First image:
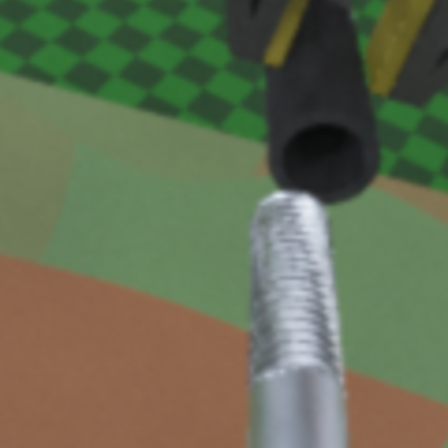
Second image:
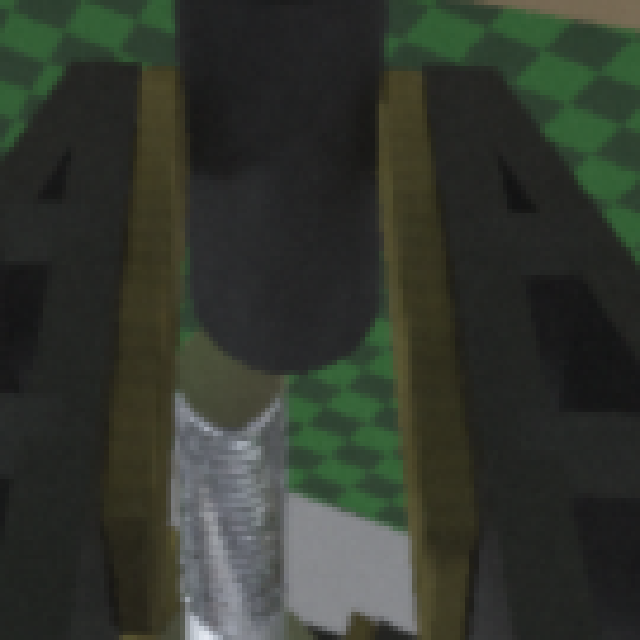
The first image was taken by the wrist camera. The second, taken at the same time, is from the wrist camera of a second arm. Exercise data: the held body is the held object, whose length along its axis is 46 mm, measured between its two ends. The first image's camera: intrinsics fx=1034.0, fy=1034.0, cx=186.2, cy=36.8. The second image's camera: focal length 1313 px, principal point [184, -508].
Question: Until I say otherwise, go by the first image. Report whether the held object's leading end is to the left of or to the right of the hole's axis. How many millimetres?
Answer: left, 4.1 mm
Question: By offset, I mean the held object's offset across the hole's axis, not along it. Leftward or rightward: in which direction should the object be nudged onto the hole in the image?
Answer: Rightward
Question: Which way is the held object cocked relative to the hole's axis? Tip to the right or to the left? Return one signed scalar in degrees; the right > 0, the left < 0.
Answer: 1
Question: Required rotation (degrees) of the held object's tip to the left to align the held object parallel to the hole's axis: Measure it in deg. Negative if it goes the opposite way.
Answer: 1
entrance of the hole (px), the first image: [324, 159]
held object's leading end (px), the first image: [290, 221]
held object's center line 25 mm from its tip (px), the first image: [297, 422]
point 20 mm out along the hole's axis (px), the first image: [338, 283]
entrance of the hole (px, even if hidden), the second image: [284, 279]
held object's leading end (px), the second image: [229, 372]
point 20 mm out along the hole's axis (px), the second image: [287, 483]
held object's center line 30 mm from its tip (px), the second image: [235, 632]
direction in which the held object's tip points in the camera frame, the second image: [-0.03, -0.92, -0.38]
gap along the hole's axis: 10.9 mm
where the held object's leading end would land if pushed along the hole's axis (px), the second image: [225, 259]
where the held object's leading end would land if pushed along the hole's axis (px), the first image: [286, 160]
